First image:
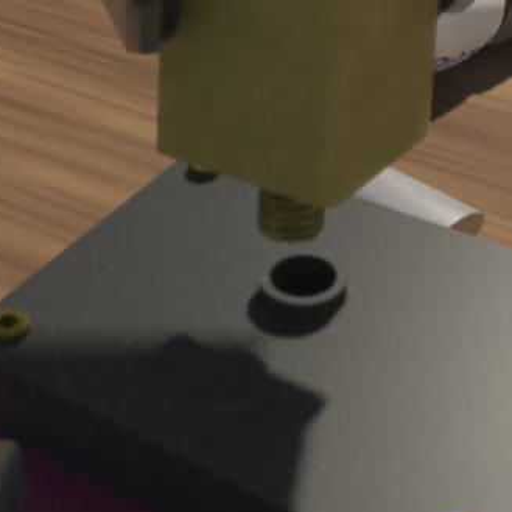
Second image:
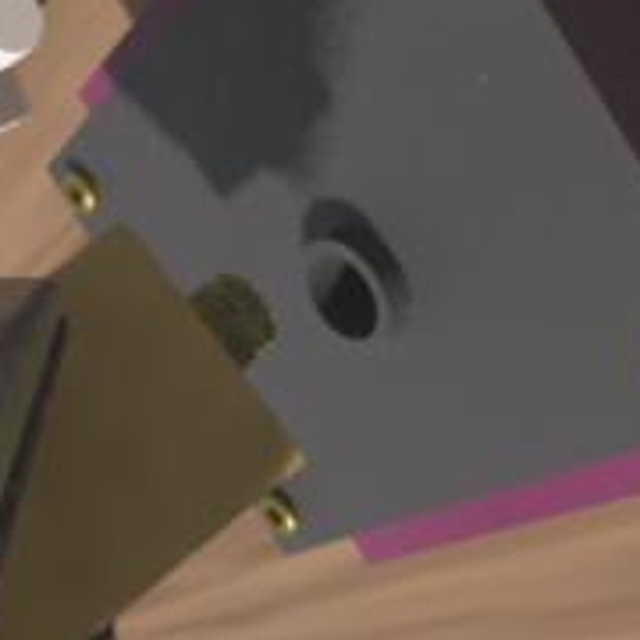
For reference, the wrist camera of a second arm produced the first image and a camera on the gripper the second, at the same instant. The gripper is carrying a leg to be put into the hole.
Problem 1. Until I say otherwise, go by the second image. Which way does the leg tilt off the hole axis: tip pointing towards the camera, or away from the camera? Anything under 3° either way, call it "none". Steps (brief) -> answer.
If it were straight, the leg would be seen about 57° from end-on
It's seen about 56° from end-on
Its back end leans 57 - 56 = 1° towards the camera, so its tip points away from the camera
So: none

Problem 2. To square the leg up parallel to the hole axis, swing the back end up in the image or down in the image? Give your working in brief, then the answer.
Tip at (243, 311)
20 mm back along its center line: (72, 446)
If it were straight, that would be at (54, 422)
The difference has a component of 29.5 px down in the image
At about 13.06 px/mm, that's 29.5 / 13.06 = 2.3 mm
Its back end leans asin(2.3 / 20) = 7° that way, so its tip points up in the image
So: Up

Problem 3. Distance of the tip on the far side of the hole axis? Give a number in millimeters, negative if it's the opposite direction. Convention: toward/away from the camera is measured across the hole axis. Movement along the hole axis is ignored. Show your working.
The second image: tip at (243, 311), hole at (341, 297)
The first image: tip at (290, 228), hole at (303, 275)
Let g be the gap along the axis, d the offset away from the second image's camera, and s the offset downward in the second image
s ≈ -3.5 mm
In the second image it looks 7.9 mm out along the axis: 0.79 g + 0.61 d + 0.01 s = 7.9
In the first image it looks 5.6 mm out along the axis: 0.79 g - 0.33 d + 0.52 s = 5.6
Solving: g = 9.6 mm, d = 0.5 mm
So: 0.5
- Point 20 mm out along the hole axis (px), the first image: (303, 134)
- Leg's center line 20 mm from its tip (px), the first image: (299, 58)
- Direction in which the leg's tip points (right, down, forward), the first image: [-0.01, 0.74, 0.68]
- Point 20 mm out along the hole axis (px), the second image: (175, 401)
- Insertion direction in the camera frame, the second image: [0.68, -0.42, 0.61]
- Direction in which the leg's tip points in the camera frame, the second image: [0.61, -0.51, 0.61]
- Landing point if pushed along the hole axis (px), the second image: (319, 265)
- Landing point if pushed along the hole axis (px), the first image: (290, 291)

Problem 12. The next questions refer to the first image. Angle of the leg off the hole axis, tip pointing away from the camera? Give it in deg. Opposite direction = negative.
-6

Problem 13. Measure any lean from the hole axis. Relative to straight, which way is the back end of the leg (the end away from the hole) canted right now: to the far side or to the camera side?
Far side
